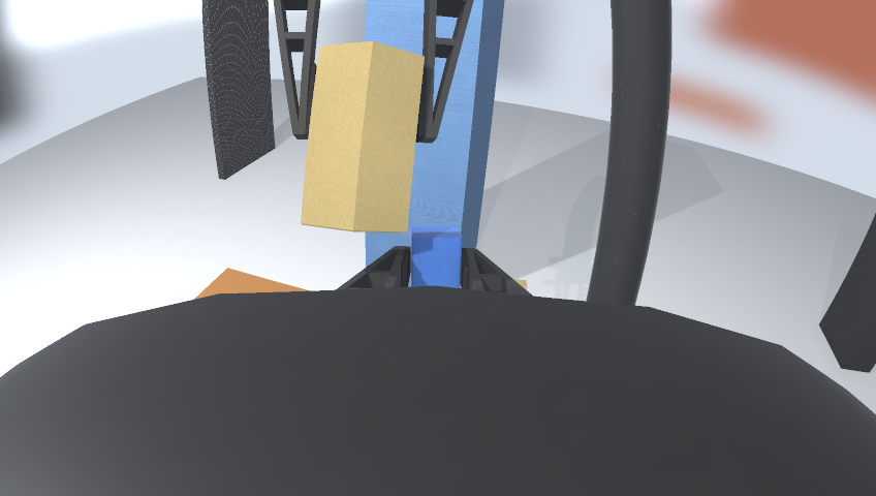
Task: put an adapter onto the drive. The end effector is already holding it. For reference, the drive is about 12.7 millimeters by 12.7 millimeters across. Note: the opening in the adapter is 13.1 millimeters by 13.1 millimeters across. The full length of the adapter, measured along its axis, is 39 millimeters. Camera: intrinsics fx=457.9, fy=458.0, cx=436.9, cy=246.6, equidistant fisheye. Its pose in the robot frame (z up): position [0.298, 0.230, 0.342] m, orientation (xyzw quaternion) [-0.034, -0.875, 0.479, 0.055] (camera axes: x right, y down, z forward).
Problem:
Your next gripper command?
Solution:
Tilt the adapter's tail end 4.6° to the left and 8.2° toward the viewer, pivoting on its leading end. Roll it 4.0° clockwise, as seen from its tail end. Move the adapter 19.9 mm to the right and 14.4 mm away from the viewer. Then push it straight on.
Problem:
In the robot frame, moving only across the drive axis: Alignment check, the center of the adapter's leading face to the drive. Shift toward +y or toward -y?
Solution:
-y
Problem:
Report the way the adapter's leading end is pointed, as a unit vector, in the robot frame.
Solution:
[0.09, 0.43, -0.90]
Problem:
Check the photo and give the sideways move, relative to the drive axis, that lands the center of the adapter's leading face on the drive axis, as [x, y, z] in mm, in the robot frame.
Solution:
[-20.5, -12.9, -4.1]
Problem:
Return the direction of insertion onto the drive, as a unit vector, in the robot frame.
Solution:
[0.00, 0.30, -0.95]
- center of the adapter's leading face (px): (354, 226)
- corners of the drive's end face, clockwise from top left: (410, 226), (456, 227), (462, 238), (412, 237)
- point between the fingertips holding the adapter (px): (364, 138)
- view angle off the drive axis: 76.9°
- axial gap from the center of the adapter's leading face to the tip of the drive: 4.5 mm
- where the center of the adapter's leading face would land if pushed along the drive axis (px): (354, 245)
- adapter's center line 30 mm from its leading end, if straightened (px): (354, 93)
